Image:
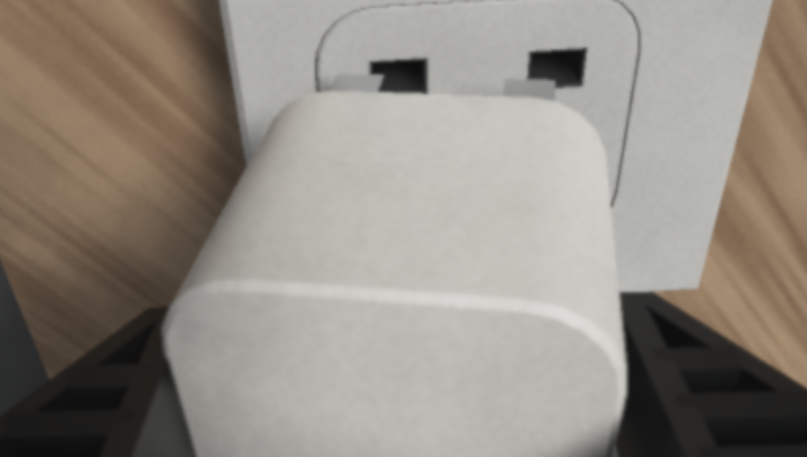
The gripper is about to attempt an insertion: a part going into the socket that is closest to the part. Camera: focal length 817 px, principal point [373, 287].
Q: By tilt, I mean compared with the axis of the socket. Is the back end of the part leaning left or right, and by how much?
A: Left, 12.1°
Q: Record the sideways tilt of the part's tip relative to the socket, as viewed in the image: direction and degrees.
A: Right, 12.1°
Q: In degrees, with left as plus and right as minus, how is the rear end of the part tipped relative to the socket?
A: +12.1°
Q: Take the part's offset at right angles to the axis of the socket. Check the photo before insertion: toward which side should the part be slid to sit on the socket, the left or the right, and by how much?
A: The right, 5.0 mm
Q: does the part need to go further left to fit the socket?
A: no
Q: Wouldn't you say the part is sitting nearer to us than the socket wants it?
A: Yes
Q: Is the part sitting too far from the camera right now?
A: No
